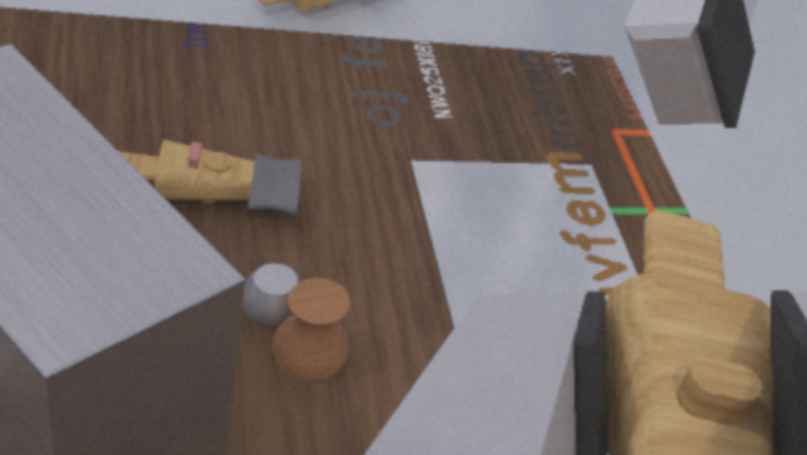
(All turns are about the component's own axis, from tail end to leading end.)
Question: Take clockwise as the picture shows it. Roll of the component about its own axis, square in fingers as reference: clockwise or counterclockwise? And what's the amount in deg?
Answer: clockwise, 19.5 deg
